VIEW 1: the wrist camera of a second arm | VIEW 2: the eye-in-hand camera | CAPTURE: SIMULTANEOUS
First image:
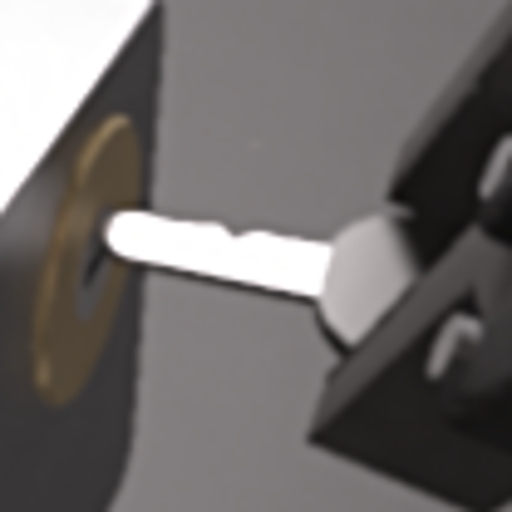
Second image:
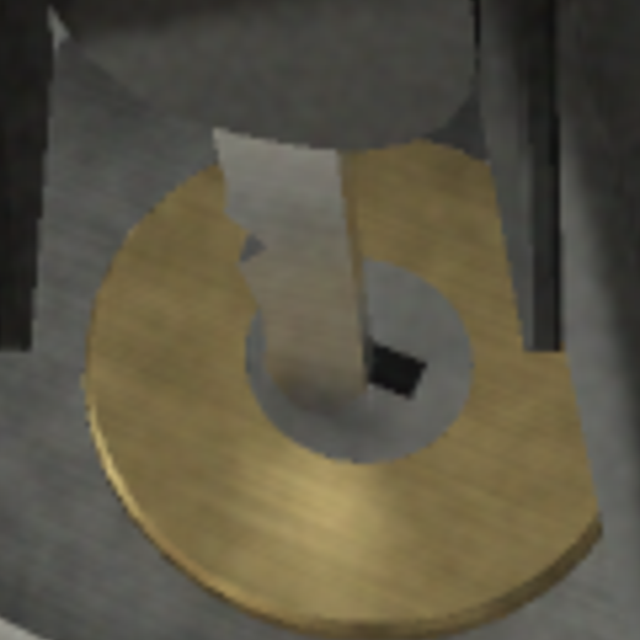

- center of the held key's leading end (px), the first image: (102, 231)
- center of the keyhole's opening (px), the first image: (95, 262)
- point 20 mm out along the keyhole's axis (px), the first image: (282, 306)
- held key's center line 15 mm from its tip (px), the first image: (243, 260)
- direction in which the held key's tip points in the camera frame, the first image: [-0.95, -0.19, 0.25]
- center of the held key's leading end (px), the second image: (316, 396)
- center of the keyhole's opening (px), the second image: (358, 357)
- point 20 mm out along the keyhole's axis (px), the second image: (340, 122)
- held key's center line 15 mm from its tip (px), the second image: (291, 219)
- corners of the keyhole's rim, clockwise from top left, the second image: (306, 316), (427, 363), (411, 400), (289, 352)
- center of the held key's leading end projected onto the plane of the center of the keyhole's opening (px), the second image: (316, 398)
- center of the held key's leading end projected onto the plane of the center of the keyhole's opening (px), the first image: (100, 231)

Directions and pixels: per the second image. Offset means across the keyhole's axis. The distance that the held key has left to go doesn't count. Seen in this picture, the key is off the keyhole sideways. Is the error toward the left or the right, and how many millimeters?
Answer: Toward the left, 2 mm

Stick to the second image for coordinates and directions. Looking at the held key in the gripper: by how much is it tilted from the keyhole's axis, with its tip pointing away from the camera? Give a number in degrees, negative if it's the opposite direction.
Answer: -1

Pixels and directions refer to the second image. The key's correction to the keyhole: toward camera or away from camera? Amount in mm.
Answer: Away from camera, 2 mm.

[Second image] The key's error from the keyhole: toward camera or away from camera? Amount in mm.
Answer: Toward camera, 2 mm.

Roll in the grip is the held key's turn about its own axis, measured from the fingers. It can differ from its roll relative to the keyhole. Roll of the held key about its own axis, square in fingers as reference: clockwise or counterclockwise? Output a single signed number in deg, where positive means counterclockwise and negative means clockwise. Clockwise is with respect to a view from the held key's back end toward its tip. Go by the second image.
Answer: -17

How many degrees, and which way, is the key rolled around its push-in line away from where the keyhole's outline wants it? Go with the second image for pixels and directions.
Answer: 8° counterclockwise.

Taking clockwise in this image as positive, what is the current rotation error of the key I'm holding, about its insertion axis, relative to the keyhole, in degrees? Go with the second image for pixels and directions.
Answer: -8°

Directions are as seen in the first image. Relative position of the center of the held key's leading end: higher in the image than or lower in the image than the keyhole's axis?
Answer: higher

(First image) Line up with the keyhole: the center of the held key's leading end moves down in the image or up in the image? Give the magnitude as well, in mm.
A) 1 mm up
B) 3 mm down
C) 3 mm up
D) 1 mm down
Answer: B
